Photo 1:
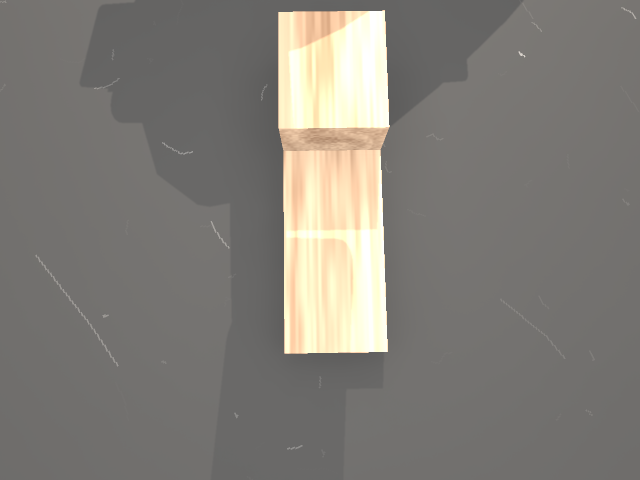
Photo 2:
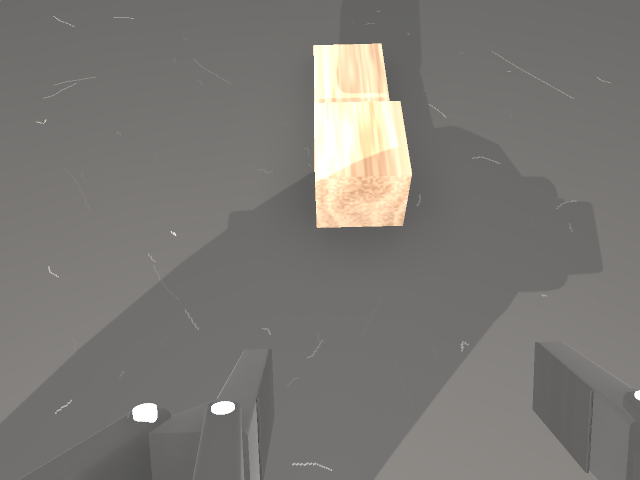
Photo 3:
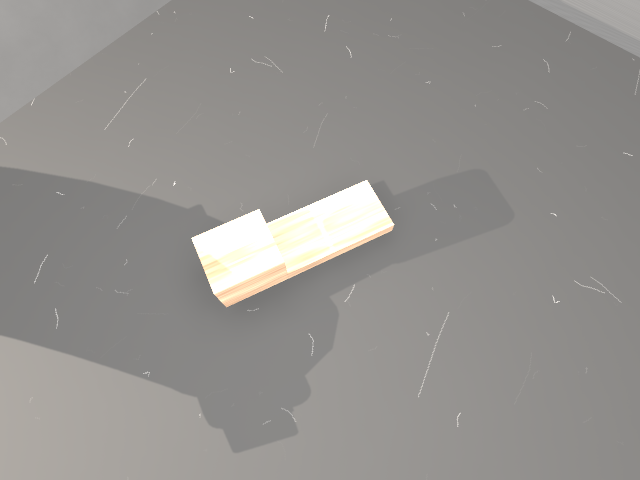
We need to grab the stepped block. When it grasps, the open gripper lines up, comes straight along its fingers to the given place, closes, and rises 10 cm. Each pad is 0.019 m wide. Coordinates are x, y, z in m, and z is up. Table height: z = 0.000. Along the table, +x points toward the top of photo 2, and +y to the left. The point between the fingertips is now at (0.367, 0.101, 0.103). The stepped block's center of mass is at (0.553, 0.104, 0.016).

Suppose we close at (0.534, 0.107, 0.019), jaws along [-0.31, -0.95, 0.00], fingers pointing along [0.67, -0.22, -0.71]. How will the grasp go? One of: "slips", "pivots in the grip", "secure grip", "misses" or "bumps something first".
bumps something first
